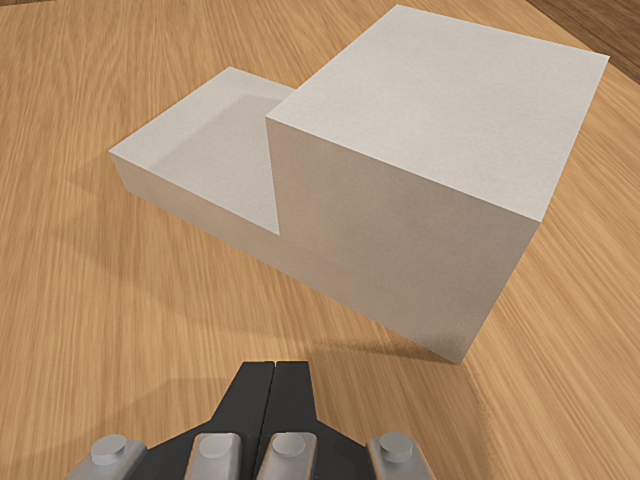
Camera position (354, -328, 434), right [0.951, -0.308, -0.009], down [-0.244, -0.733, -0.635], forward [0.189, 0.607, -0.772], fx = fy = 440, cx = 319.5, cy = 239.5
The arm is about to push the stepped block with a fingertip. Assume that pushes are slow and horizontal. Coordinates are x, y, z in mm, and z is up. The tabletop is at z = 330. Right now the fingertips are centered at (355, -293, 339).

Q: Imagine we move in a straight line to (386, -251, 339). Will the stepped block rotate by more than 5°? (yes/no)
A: no

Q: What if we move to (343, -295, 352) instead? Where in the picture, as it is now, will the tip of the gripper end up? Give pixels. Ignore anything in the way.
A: (211, 407)

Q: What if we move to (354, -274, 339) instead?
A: (254, 322)
